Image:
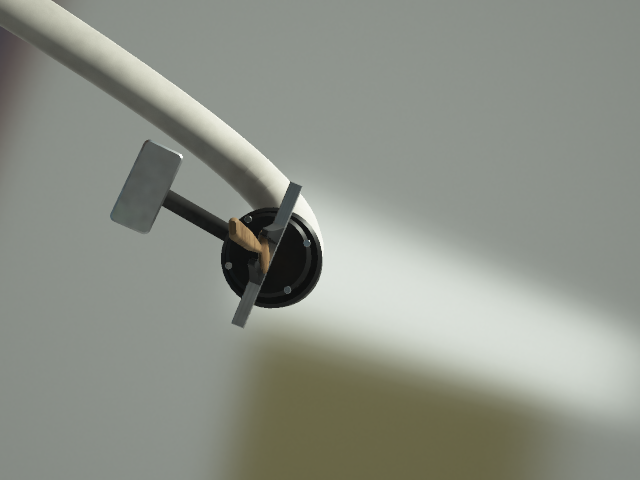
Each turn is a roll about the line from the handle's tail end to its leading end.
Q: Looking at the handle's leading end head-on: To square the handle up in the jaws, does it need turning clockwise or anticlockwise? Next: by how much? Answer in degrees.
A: clockwise, 26°
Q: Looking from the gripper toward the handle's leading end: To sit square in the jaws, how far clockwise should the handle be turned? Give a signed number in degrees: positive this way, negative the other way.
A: -26
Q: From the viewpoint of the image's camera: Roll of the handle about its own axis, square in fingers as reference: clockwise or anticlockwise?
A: anticlockwise
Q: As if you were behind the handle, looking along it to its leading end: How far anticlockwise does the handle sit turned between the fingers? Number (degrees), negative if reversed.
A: -26
